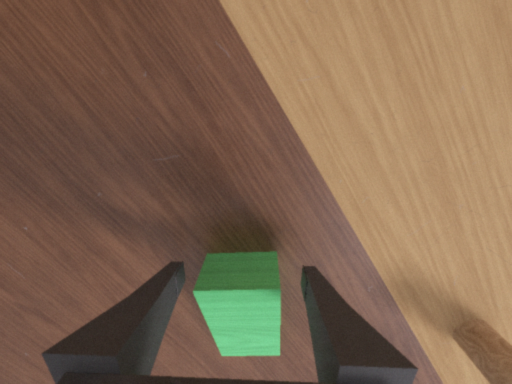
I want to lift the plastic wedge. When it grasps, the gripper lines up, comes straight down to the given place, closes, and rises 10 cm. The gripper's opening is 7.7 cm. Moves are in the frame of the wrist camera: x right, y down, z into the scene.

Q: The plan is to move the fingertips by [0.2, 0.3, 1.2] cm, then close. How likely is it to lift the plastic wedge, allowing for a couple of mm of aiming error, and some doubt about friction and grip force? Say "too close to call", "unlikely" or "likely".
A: likely
